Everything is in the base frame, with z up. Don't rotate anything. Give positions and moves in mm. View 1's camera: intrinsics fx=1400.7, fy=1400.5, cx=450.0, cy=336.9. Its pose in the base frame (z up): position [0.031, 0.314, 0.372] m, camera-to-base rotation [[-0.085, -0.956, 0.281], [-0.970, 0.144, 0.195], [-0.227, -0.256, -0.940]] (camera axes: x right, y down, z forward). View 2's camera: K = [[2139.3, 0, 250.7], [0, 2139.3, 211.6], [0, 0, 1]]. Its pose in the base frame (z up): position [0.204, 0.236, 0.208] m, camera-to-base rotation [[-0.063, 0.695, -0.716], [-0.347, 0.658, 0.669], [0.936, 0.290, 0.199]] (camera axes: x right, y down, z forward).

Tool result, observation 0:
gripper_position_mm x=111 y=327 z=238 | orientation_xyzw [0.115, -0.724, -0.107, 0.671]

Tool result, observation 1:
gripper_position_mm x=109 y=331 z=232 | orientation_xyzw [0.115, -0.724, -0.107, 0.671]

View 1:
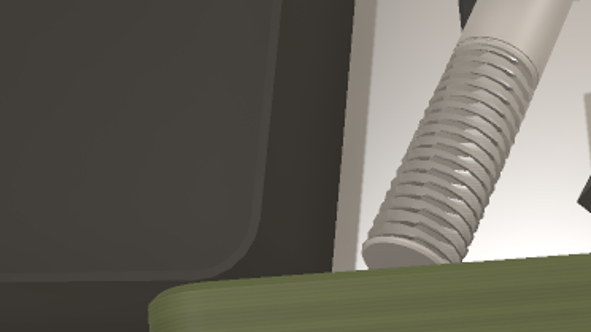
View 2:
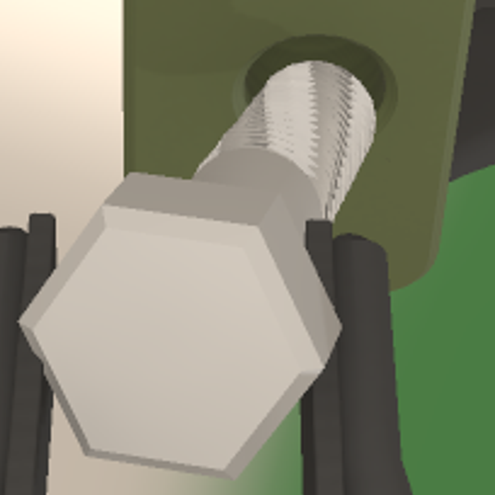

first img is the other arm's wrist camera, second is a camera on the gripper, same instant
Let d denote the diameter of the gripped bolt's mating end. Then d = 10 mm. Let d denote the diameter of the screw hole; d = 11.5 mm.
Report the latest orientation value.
[0.115, -0.724, -0.107, 0.671]
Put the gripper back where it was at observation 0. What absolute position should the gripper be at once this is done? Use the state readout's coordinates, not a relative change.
x=111 y=327 z=238
